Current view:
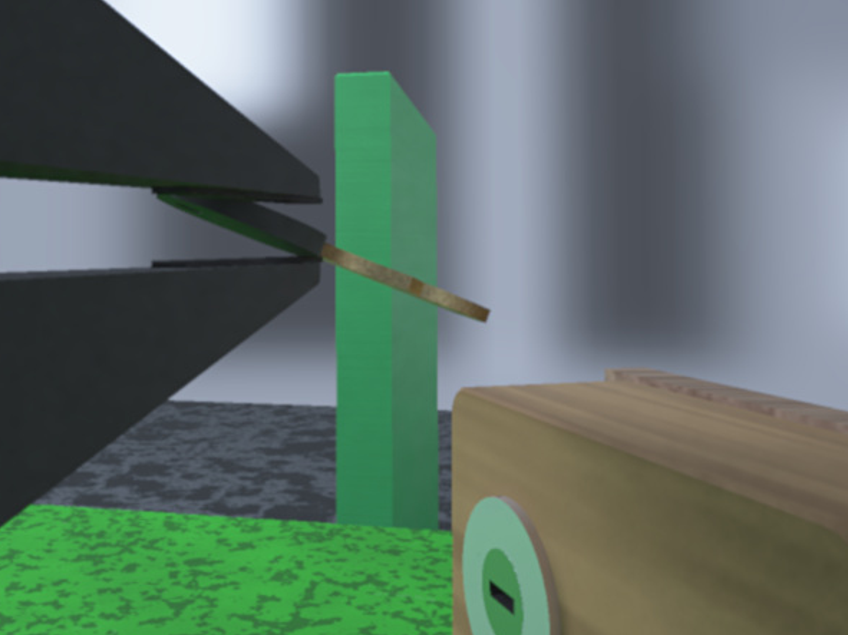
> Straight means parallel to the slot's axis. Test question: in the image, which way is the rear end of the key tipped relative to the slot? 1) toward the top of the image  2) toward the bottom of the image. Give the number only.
1
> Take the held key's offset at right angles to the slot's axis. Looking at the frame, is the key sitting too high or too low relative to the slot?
Too high
